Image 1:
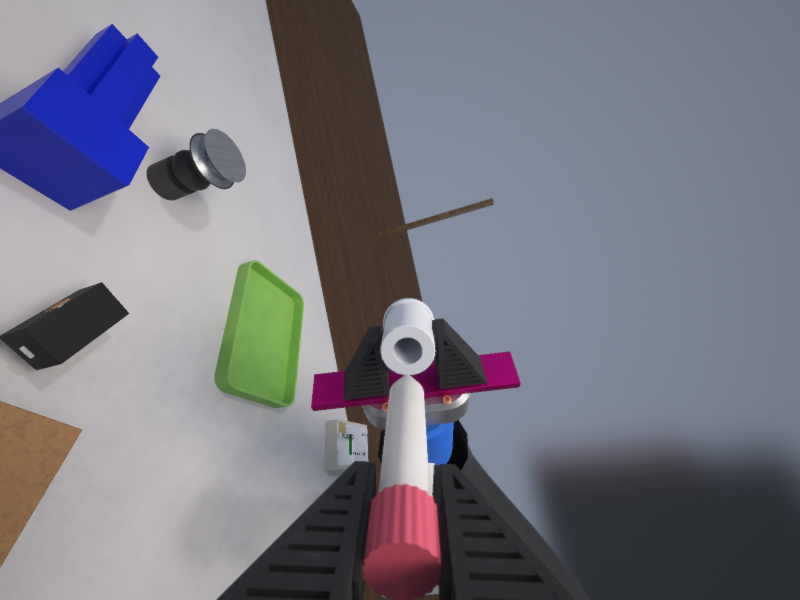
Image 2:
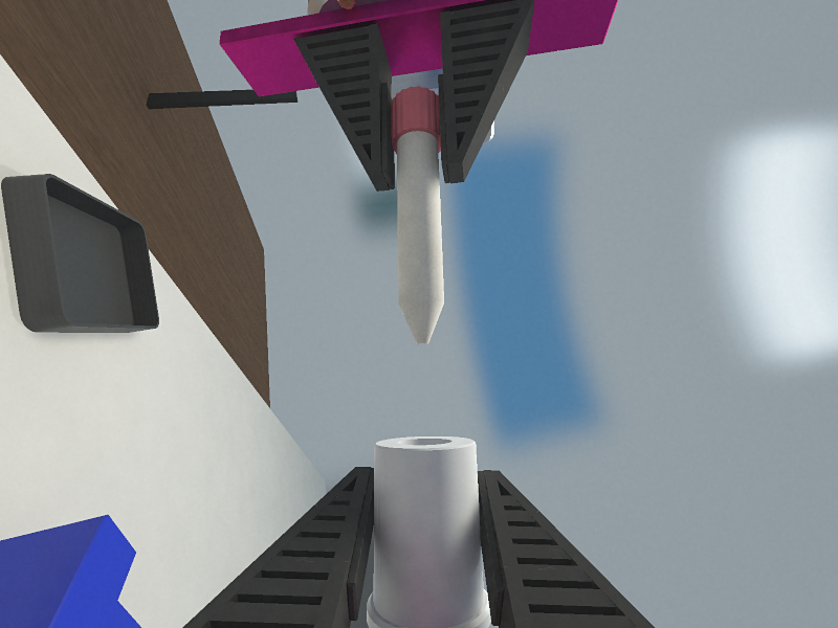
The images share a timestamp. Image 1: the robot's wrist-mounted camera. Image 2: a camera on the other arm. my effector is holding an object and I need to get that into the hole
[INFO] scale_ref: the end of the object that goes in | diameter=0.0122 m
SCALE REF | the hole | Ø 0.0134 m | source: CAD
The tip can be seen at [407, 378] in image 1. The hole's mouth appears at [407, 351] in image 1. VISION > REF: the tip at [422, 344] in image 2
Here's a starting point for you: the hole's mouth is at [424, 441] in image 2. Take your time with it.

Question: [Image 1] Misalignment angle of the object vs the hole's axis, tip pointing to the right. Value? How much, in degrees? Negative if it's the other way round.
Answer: 0
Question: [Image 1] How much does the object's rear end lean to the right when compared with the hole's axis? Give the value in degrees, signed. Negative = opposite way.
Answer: 0
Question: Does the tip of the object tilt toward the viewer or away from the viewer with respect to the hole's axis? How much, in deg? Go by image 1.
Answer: 0°
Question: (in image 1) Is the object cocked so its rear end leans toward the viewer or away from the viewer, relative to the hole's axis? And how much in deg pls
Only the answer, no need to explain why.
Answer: 0°
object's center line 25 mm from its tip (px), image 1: [406, 418]
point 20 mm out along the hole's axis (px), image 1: [407, 373]
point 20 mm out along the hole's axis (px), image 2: [422, 359]
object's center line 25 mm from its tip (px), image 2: [420, 253]
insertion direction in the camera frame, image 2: [0.02, 0.97, -0.22]
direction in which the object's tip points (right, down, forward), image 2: [0.02, 0.98, -0.22]
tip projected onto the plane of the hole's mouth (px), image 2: [424, 441]
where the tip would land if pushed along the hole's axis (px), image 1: [407, 350]
